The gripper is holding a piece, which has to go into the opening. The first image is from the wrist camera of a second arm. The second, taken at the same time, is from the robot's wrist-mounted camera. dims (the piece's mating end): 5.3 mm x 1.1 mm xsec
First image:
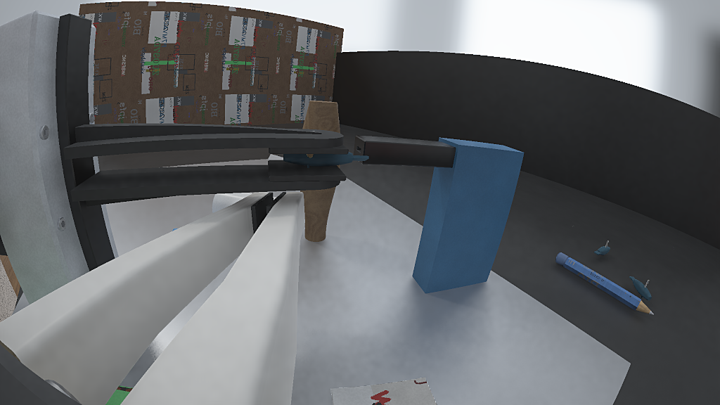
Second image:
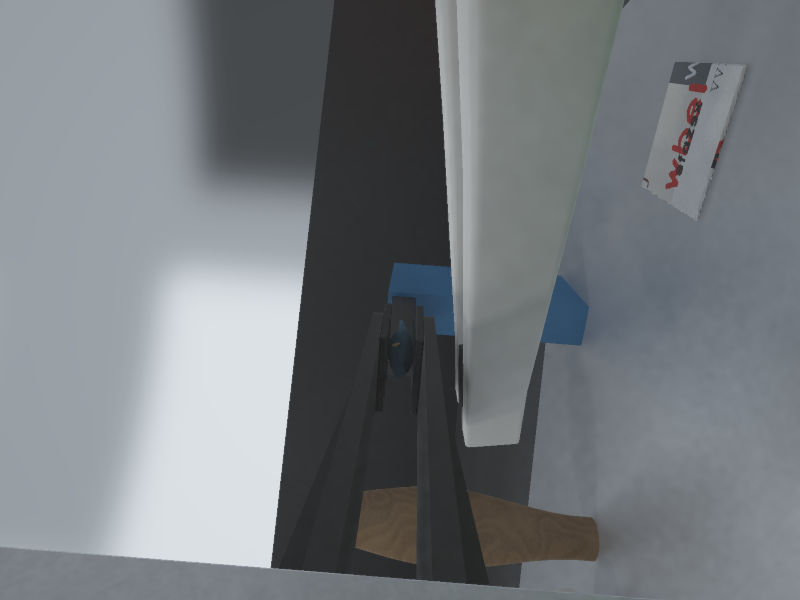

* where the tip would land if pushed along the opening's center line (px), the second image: [404, 326]
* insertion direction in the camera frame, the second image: [0.04, -0.33, 0.94]
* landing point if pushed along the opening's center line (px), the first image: [367, 158]
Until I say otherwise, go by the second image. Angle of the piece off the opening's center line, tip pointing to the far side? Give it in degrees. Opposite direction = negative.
0
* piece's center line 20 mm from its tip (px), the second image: [401, 351]
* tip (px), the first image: [366, 158]
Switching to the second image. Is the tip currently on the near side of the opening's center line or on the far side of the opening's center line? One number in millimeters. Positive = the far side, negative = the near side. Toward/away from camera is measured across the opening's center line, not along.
-12.1
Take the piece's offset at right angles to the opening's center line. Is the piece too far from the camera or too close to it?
Too close to the camera, by 12.1 mm.
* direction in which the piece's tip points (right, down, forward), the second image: [0.05, -0.33, 0.94]
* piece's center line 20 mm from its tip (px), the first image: [316, 156]
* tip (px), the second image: [403, 326]
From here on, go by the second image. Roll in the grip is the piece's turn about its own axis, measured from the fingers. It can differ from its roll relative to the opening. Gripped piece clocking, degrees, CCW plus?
+25°
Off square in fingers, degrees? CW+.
-25°
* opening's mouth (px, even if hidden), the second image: [398, 358]
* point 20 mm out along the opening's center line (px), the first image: [313, 147]
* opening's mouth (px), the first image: [358, 149]
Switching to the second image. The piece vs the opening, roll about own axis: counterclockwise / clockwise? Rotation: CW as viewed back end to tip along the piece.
counterclockwise
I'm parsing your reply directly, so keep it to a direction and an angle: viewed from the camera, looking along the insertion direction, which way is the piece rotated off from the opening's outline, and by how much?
counterclockwise 25°
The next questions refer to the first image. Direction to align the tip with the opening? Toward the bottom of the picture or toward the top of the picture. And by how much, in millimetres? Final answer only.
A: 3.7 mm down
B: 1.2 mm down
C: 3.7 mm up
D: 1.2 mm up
C
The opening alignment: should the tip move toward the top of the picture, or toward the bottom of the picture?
up
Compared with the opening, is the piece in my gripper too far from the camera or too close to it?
It's too close to the camera.
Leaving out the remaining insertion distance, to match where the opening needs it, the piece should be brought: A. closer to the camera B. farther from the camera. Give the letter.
B
